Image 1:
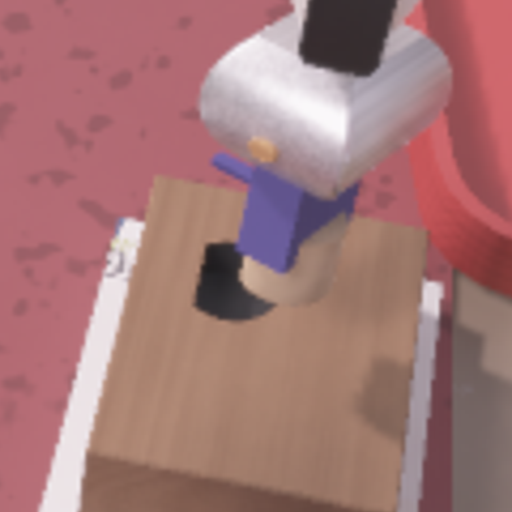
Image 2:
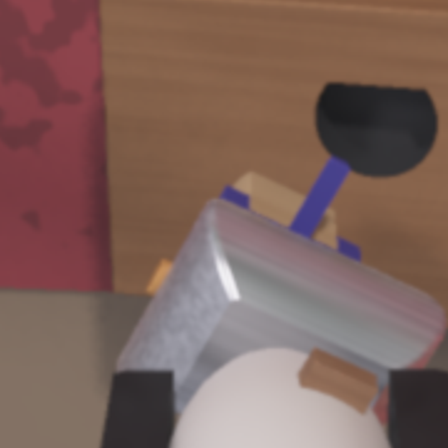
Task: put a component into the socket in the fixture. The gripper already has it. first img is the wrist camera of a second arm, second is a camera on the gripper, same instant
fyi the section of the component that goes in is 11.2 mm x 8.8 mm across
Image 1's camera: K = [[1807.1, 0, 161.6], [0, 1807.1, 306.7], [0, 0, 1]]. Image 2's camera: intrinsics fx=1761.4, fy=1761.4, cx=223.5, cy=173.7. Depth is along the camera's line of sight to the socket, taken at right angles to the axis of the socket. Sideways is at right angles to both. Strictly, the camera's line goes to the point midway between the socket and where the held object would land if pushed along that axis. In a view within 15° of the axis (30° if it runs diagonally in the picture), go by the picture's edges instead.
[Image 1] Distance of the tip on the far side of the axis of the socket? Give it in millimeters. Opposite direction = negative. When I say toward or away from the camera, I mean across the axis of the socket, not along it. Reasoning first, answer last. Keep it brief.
Image 1: tip at (284, 277), socket at (231, 281)
Image 2: tip at (277, 214), socket at (375, 121)
Let g be the gap along the axis, d the offset away from image 1's camera, and s the offset to the right in image 1
s ≈ 6.0 mm
In image 1 it looks 1.7 mm out along the axis: 0.66 g + 0.76 d - 0.02 s = 1.7
In image 2 it looks -5.4 mm across the axis (right is positive): 0.95 d + 0.31 s = -5.4
Solving: g = 11.6 mm, d = -7.6 mm
Final answer: -7.6

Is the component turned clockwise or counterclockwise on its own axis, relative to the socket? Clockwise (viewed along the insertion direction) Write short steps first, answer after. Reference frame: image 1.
Across its tip, its midline runs from (254, 260) to (314, 293)
Matched to the socket, that would run from (248, 269) to (319, 284)
So it's rolled about 28° clockwise
Final answer: Clockwise

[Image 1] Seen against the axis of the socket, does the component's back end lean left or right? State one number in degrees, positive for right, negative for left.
0

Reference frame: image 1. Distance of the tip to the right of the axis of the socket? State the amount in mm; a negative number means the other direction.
6.0

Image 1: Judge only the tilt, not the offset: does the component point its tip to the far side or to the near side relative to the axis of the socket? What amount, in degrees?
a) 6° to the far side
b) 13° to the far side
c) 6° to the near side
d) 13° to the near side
d

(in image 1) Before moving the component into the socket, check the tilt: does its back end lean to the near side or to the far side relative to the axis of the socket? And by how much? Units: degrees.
Far side, 13°

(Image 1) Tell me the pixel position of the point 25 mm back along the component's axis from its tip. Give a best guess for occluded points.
(328, 91)

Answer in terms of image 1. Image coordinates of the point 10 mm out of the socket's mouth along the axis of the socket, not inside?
(242, 226)

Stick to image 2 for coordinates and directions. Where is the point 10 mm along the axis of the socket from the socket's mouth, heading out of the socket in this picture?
(359, 161)

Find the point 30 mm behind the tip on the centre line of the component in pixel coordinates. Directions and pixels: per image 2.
(280, 376)

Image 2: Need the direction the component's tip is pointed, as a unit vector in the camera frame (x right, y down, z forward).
[0.02, -0.43, 0.90]

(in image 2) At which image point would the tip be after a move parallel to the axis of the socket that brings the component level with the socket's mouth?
(300, 167)

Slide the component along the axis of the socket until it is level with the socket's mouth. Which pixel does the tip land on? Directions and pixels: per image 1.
(269, 339)

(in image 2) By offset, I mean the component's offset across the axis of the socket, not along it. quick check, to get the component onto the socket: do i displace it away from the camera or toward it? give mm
toward the camera, 8.3 mm
